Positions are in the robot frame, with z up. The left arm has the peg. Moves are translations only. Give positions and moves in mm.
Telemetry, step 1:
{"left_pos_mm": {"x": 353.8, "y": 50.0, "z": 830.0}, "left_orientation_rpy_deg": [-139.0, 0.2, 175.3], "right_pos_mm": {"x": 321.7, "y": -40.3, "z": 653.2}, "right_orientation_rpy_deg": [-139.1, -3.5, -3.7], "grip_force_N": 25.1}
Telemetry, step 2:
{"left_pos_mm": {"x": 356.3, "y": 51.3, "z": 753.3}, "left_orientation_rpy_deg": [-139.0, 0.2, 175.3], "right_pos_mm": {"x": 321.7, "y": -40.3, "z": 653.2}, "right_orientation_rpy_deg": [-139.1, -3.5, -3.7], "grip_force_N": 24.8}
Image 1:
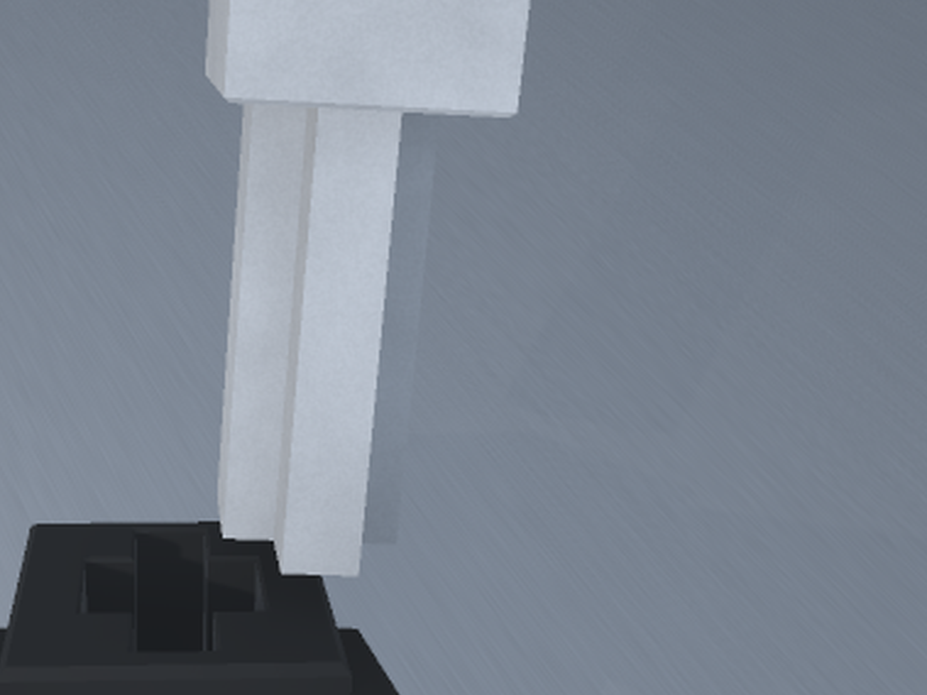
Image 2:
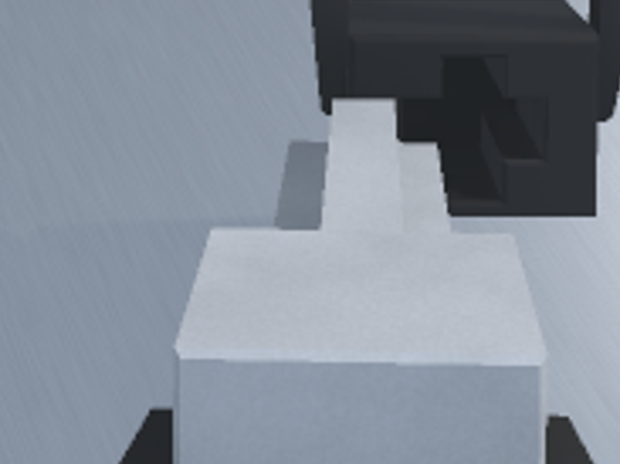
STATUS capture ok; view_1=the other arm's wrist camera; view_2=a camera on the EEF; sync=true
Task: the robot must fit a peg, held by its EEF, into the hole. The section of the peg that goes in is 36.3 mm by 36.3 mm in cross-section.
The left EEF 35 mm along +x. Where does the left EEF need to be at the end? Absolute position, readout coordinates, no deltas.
{"x": 391.3, "y": 51.3, "z": 753.3}

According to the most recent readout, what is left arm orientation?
[-139.0, 0.2, 175.3]
